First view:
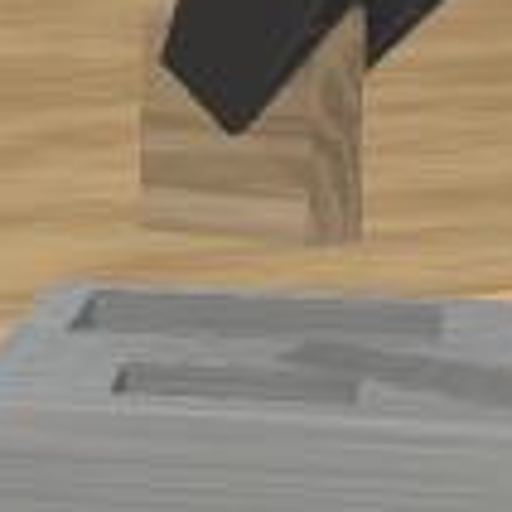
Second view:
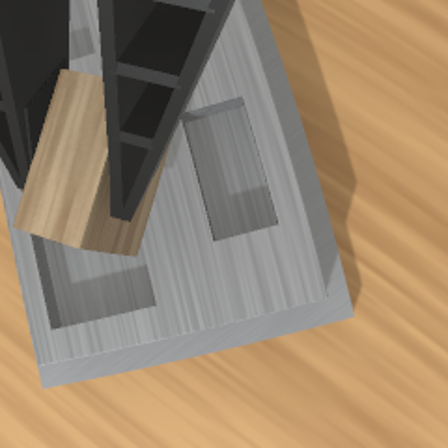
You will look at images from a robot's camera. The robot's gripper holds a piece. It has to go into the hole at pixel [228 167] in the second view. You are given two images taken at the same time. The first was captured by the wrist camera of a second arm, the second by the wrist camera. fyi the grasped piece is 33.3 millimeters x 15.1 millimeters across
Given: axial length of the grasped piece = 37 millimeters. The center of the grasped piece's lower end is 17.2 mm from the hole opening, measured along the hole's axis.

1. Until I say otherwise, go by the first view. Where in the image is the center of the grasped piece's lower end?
(247, 235)

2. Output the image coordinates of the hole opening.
(236, 382)

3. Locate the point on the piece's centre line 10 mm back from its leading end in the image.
(249, 172)

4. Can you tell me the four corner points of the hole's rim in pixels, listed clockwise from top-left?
(125, 361), (359, 373), (356, 404), (108, 392)

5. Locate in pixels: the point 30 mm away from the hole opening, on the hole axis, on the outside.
(238, 180)

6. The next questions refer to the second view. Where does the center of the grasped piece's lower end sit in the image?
(128, 182)

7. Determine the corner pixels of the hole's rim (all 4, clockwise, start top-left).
(179, 113), (242, 96), (278, 224), (213, 241)

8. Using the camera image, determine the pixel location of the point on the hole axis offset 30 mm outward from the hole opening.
(218, 142)

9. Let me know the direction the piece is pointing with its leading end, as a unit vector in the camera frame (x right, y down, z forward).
[0.38, 0.09, 0.92]

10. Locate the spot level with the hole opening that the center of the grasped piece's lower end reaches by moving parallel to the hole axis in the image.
(142, 193)

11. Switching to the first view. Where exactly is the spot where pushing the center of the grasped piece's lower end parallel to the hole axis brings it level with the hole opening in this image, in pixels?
(247, 342)

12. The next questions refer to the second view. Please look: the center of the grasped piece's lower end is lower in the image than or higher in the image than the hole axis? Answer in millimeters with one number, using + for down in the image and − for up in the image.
6

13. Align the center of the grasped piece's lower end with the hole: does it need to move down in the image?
no

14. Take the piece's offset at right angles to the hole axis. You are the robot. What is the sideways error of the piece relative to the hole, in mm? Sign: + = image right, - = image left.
-24 mm

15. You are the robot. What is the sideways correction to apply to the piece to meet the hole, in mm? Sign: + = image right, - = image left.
+24 mm

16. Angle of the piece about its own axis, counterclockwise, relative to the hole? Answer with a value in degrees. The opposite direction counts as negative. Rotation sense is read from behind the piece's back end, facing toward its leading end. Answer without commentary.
-31
